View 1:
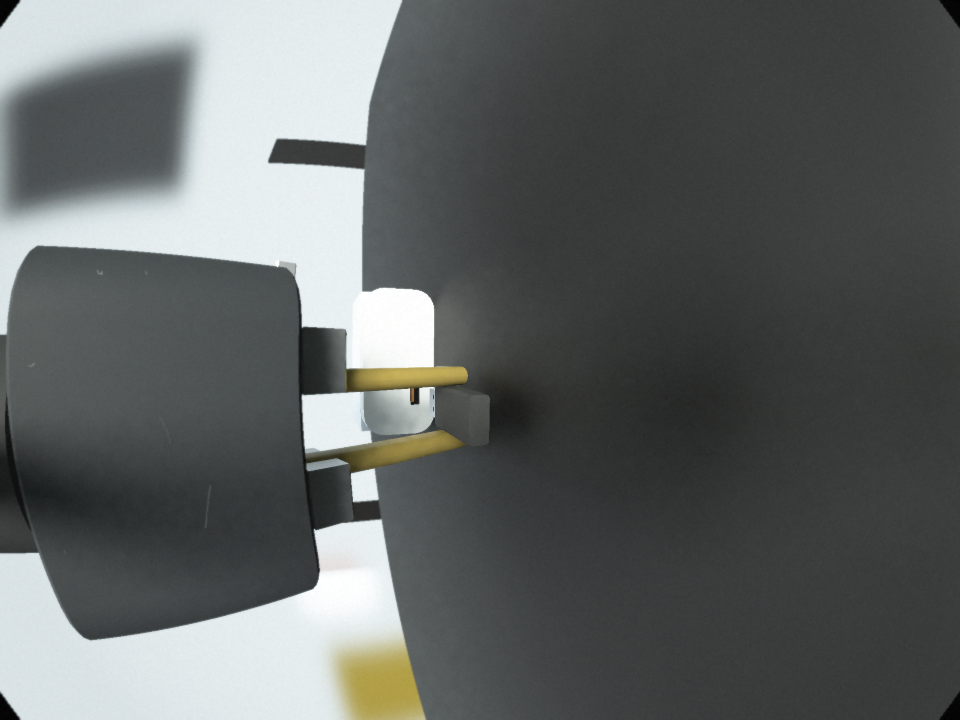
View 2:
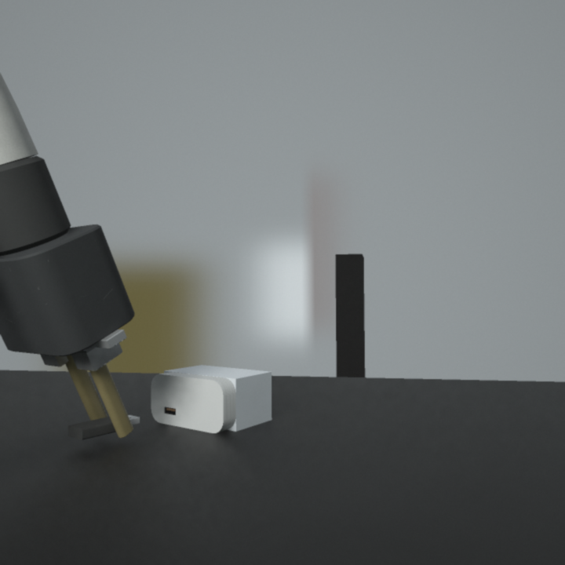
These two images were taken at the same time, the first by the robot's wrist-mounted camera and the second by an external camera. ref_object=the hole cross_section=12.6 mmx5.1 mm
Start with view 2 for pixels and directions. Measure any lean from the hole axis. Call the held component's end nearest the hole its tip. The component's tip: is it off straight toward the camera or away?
Toward, by 2°.
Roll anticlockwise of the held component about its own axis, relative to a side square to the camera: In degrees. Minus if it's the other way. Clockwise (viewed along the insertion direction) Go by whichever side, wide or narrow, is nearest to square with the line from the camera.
-15
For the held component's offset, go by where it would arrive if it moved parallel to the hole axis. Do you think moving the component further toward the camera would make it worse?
No
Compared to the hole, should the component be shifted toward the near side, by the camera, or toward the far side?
Toward the near side, 1 mm.
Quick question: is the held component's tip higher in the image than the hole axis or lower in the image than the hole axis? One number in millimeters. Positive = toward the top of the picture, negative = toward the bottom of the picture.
0
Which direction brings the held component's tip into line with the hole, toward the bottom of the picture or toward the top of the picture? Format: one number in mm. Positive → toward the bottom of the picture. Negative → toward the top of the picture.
0
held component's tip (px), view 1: (434, 401)
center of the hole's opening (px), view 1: (414, 392)
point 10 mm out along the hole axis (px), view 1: (420, 394)
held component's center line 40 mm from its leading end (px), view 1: (471, 417)
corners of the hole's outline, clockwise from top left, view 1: (410, 380), (419, 380), (419, 404), (410, 404)
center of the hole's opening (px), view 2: (170, 411)
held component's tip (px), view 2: (134, 419)
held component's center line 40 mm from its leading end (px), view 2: (84, 430)
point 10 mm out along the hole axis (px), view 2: (160, 413)
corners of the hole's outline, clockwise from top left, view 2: (164, 406), (175, 408), (175, 415), (164, 413)
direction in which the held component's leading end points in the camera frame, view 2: [0.61, 0.02, 0.79]
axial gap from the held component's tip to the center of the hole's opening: 33 mm
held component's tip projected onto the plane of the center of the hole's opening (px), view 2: (169, 410)
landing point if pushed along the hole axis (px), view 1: (414, 394)
